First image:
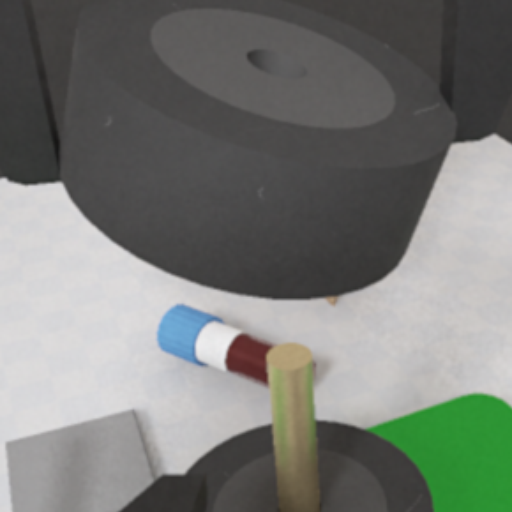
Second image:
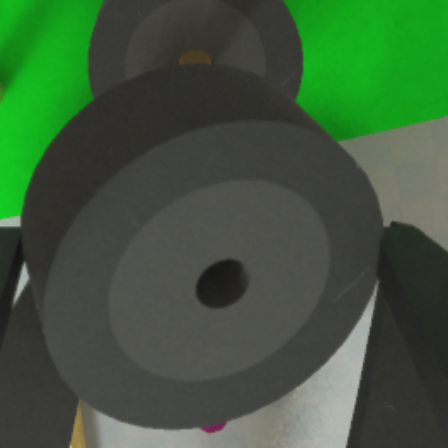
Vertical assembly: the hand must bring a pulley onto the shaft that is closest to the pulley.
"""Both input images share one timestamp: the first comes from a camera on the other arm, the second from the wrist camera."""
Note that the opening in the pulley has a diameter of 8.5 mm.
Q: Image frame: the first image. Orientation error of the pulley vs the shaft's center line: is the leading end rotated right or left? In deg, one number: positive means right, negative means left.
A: -18
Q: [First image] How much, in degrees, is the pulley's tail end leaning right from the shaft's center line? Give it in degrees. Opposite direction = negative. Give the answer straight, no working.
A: 18
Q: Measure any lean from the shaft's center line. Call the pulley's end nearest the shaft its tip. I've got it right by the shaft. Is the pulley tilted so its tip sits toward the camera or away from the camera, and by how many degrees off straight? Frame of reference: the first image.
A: Tip away from the camera, 6°
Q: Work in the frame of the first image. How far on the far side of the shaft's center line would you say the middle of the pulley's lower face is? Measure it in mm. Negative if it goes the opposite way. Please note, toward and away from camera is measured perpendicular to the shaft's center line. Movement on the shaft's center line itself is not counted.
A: -3.5
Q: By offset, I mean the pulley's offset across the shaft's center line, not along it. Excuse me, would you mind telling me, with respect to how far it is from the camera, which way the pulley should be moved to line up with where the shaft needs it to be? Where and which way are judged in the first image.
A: Farther from the camera
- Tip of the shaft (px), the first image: [289, 356]
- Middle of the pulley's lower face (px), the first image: [241, 190]
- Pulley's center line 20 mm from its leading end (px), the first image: [275, 69]
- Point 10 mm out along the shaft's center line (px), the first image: [286, 308]
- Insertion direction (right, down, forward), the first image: [0.01, 0.86, 0.52]
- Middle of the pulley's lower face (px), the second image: [177, 207]
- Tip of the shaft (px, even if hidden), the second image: [202, 118]
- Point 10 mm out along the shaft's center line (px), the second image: [205, 137]
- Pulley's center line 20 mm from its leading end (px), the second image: [220, 280]
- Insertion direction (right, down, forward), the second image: [0.00, -0.23, 0.97]
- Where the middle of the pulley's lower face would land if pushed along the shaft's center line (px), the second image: [174, 133]
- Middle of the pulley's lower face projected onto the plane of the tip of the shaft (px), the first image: [258, 371]
